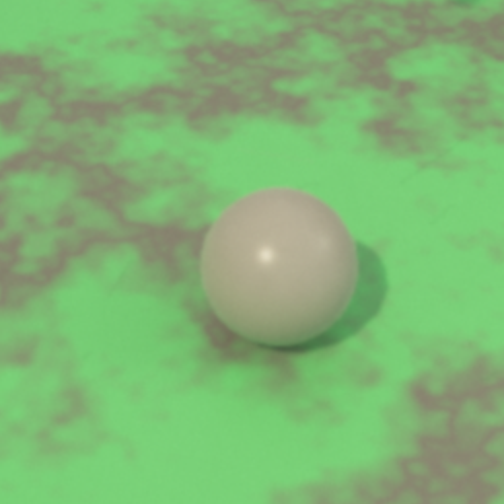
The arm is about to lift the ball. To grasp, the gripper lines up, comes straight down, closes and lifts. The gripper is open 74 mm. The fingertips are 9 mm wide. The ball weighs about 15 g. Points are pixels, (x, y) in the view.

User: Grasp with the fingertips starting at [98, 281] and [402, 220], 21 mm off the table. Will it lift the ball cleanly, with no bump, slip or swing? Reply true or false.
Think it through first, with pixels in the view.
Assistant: Way in: clear.
The fingers overlap it by 15 mm from their tips.
Width at the pads: 34 mm
Once gripped, the pads press on it about 10° from head-on.
Weight: about 15 g
Center of mass: [279, 266], 4 mm horizontally from the middle of where it's gripped
The pads can hold that.
Answer: true
